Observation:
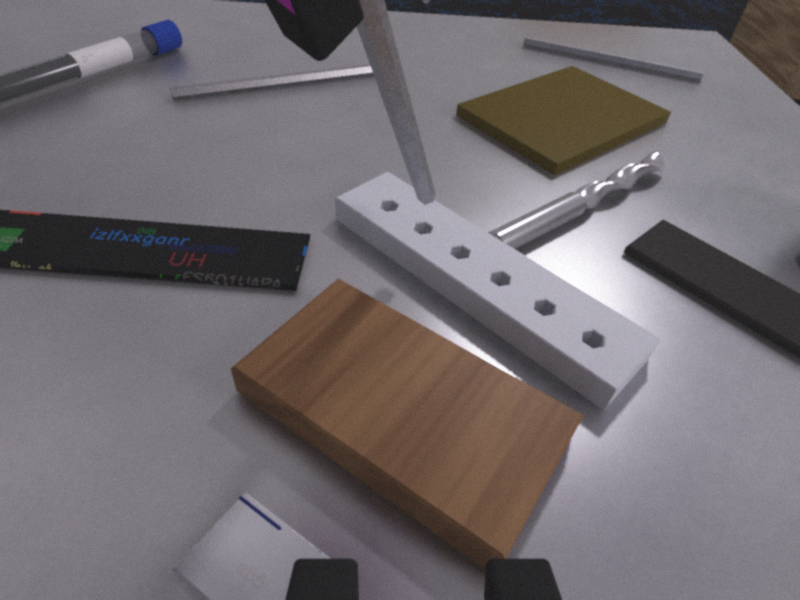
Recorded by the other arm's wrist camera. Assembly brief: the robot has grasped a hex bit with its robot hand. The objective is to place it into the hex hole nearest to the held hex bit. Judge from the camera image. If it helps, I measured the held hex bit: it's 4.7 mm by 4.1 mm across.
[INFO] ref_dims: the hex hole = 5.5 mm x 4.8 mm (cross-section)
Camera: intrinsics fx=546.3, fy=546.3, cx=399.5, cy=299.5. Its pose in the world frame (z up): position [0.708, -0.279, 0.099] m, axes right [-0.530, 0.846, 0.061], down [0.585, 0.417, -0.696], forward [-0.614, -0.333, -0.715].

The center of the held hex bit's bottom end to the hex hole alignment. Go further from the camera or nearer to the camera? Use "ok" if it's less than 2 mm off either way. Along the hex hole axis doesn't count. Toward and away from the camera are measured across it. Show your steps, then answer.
Tip at [426, 196], hex hole at [423, 227]
Gap along the axis ≈ 10.8 mm
Pushed straight in, it lands at [422, 230]
Its miss has a component of 2.8 px nearer to the camera
Scale that way ≈ 2.32 px/mm
Offset = 2.8 / 2.32 = 1.2 mm
=> ok
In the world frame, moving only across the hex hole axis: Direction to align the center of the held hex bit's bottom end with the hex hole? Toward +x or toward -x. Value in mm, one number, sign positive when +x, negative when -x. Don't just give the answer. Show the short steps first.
Move to the right ≈ 0.0 mm, along [-0.44, 0.90, 0.00]
Move further from the camera ≈ 1.2 mm, along [-0.90, -0.44, 0.00]
x: 0.0 × -0.44 + 1.2 × -0.9 = -1.1 mm
=> -1.1
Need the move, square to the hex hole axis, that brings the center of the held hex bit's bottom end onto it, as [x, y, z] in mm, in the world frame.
[-1.1, -0.6, 0.0]
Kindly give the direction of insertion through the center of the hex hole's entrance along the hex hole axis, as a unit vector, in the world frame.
[0.00, 0.00, -1.00]
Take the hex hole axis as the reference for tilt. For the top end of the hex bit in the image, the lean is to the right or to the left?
left
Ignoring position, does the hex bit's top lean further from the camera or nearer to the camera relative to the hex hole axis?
Nearer
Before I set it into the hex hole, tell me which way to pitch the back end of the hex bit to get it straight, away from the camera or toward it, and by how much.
Away from the camera by 33°
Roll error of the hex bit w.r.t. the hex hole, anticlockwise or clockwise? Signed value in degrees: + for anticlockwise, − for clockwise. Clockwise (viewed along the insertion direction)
0
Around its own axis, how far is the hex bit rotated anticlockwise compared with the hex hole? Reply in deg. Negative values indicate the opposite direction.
0
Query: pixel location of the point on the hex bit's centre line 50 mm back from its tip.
[390, 78]
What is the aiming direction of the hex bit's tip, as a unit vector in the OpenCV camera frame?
[0.17, 0.21, 0.96]
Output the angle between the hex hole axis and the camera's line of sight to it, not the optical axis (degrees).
52°
